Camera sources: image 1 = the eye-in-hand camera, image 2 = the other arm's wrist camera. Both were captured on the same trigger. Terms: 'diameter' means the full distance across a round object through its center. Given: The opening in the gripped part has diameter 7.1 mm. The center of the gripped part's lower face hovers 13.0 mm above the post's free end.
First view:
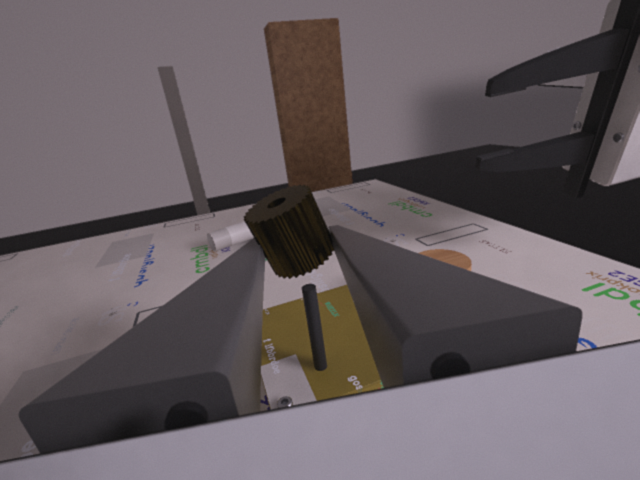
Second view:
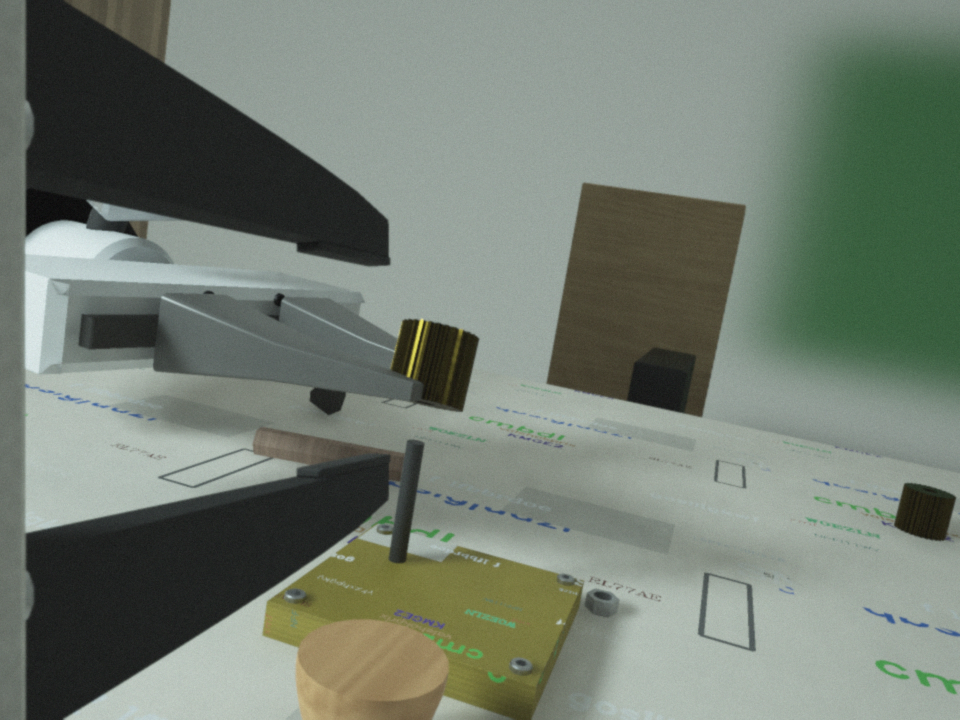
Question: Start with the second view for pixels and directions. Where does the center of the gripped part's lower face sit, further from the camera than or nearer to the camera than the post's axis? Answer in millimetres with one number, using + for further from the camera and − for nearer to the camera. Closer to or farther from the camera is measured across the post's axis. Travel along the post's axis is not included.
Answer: -0.3
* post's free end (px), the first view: (308, 287)
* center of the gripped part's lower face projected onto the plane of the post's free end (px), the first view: (308, 286)
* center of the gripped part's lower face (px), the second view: (423, 402)
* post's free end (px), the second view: (415, 442)
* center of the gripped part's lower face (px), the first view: (303, 256)
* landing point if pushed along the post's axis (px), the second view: (417, 442)
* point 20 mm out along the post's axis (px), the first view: (301, 240)
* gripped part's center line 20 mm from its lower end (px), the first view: (280, 211)
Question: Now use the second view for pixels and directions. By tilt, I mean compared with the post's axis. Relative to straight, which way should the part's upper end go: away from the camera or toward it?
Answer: Its upper end should go toward the camera.
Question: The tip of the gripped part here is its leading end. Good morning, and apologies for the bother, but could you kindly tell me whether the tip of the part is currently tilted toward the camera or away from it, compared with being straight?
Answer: Toward
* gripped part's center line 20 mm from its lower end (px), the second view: (438, 341)
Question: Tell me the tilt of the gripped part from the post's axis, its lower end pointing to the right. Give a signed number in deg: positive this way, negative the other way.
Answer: -4
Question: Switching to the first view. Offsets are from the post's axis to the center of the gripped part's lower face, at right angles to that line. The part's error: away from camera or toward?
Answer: Away from the camera.
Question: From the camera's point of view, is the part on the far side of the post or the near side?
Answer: The far side
